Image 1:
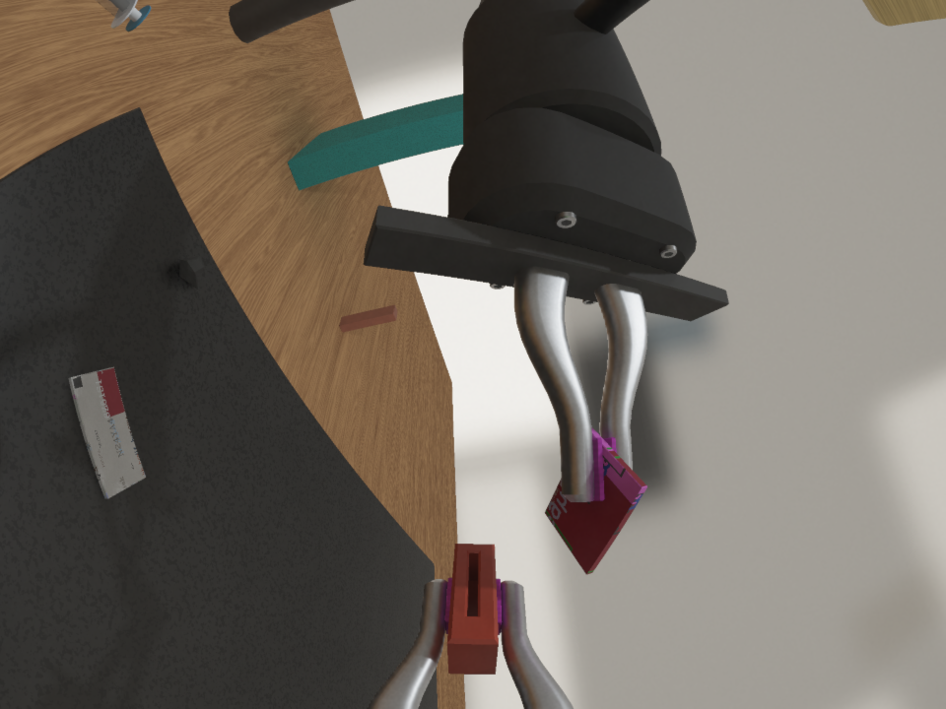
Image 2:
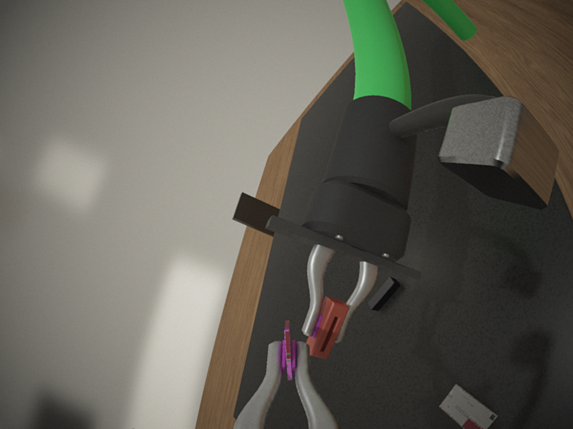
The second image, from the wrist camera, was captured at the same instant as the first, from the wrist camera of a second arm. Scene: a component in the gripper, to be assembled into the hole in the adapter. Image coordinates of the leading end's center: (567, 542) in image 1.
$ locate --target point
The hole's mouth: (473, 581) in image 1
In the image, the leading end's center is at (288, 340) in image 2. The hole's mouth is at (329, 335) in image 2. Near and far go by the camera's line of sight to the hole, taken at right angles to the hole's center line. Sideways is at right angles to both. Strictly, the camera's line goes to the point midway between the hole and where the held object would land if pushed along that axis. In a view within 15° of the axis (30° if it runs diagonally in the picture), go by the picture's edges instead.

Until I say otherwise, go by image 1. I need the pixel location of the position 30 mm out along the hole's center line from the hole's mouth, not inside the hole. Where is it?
(474, 493)
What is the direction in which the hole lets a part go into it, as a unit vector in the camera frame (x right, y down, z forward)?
[-0.01, 0.96, 0.27]
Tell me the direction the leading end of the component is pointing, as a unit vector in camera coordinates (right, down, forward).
[-0.23, 0.89, 0.40]
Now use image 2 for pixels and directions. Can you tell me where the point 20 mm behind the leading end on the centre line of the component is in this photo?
(288, 349)
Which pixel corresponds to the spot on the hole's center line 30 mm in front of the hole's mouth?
(347, 356)
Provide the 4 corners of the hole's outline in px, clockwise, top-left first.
(335, 317), (339, 318), (324, 352), (320, 351)
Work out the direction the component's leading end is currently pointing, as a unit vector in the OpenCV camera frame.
[0.01, 0.26, 0.96]
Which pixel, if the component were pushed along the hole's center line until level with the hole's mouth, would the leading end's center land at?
(286, 335)
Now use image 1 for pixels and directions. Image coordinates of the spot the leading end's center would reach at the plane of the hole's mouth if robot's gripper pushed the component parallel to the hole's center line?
(563, 561)
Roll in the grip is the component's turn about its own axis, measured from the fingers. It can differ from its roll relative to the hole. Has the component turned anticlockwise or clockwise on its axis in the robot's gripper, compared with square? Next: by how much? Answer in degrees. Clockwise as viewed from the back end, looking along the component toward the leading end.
Anticlockwise, 5°
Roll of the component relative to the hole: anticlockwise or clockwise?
Anticlockwise
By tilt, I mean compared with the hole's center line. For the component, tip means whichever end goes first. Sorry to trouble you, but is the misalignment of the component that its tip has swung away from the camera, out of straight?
Yes
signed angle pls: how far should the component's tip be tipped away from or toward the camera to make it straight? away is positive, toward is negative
-6°
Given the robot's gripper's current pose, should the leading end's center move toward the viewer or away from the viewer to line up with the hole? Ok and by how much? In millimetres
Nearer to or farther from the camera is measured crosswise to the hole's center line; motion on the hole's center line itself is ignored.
Toward, 11.0 mm
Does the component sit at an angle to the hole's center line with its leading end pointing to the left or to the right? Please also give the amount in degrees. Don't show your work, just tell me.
Left, 14°
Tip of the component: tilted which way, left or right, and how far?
14° to the left
